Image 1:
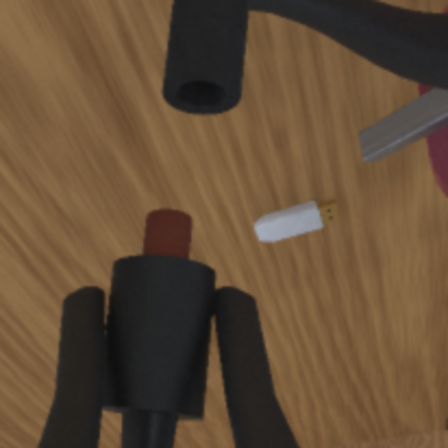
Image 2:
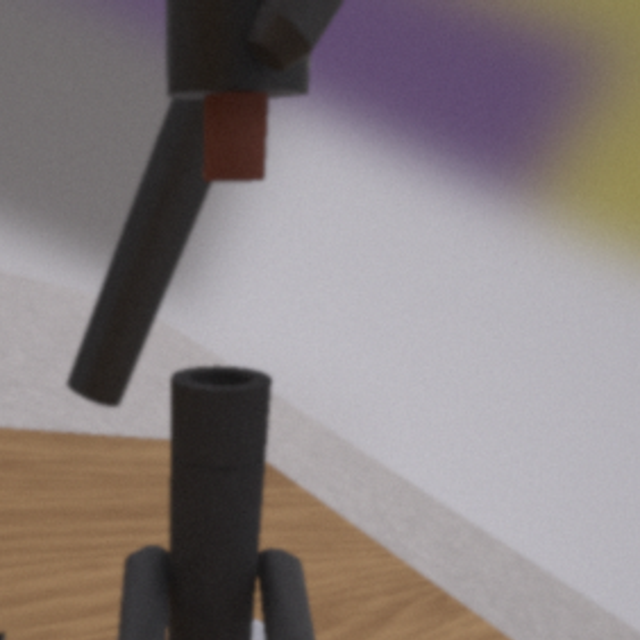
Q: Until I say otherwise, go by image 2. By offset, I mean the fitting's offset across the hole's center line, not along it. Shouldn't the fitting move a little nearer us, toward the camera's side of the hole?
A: Yes
